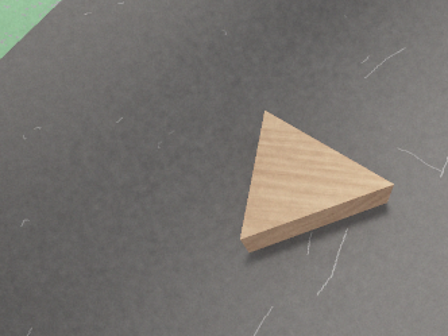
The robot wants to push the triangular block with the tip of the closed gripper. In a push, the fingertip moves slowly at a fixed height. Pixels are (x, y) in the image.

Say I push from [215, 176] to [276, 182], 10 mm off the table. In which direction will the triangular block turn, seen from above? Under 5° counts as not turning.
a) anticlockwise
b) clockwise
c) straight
c
